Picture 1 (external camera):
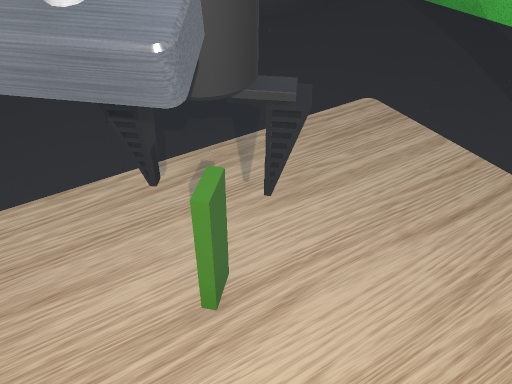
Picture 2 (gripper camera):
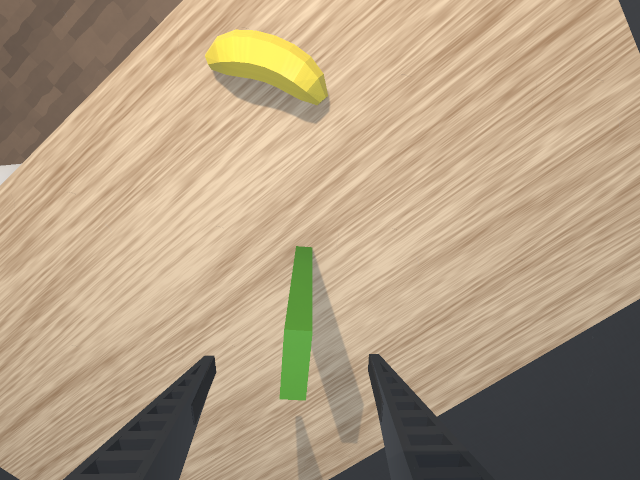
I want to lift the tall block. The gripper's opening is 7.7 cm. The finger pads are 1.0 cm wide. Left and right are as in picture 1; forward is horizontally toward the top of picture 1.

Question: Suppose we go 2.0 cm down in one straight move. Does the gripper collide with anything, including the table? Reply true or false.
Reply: false
